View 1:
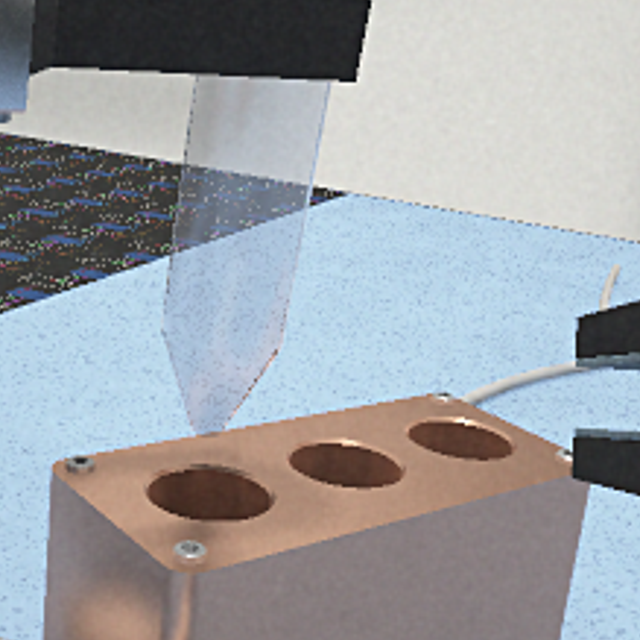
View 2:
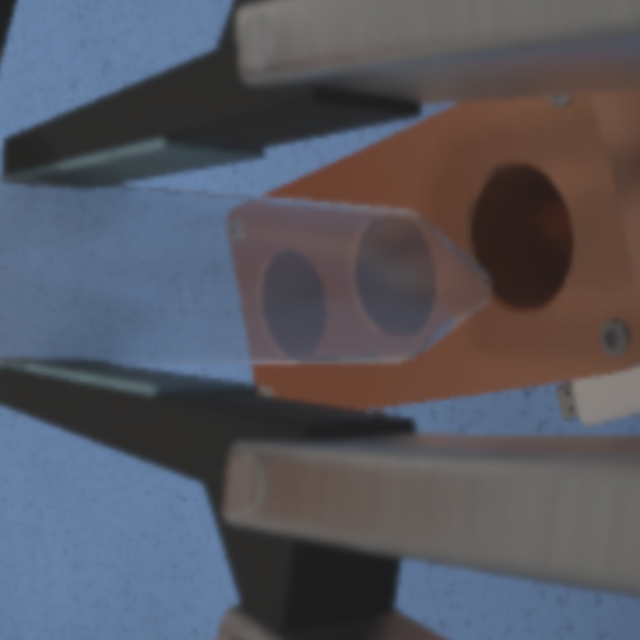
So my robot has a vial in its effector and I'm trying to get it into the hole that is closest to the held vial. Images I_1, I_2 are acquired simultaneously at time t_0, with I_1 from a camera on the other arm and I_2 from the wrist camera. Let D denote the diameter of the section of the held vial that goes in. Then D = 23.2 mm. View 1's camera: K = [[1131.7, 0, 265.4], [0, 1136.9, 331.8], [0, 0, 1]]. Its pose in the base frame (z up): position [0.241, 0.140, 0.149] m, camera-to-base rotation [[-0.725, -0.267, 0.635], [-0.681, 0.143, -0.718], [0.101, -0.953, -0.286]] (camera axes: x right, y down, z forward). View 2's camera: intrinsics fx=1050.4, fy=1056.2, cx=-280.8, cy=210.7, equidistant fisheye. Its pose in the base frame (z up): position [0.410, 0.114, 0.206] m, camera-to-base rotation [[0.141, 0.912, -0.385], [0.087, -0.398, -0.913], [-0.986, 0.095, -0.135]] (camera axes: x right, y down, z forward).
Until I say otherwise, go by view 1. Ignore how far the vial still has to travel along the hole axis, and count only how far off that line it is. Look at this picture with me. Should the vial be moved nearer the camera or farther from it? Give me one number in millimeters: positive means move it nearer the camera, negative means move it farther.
+7.0 mm

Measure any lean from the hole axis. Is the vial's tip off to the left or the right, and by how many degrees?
The left, 4°

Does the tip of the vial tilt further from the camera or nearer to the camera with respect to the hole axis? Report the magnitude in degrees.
further, 8°
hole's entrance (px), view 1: (209, 491)
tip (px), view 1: (206, 429)
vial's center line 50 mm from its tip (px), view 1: (245, 186)
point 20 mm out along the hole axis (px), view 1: (219, 393)
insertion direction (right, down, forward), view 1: [-0.10, 0.95, 0.29]
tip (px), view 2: (480, 288)
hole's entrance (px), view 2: (517, 238)
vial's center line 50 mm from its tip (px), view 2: (254, 279)
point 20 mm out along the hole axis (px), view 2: (443, 252)
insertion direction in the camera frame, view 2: [0.99, -0.10, 0.14]
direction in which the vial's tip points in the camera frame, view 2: [0.99, 0.06, 0.13]
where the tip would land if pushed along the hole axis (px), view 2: (514, 280)
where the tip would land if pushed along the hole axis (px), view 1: (201, 475)

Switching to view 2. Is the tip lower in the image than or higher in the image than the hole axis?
lower

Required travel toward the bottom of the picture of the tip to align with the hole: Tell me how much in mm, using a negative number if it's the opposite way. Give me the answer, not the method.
-6.8

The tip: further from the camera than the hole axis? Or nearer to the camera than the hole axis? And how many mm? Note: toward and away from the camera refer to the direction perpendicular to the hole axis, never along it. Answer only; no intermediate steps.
further, 2.3 mm

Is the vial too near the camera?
No
